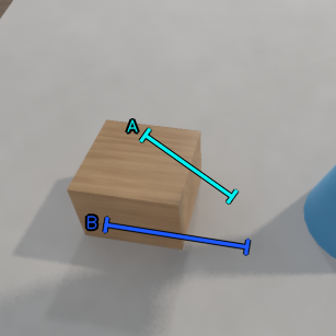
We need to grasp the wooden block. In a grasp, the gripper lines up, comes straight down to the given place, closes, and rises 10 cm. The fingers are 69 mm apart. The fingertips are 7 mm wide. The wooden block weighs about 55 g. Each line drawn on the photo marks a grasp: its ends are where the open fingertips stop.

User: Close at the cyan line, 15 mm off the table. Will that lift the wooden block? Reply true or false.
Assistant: false
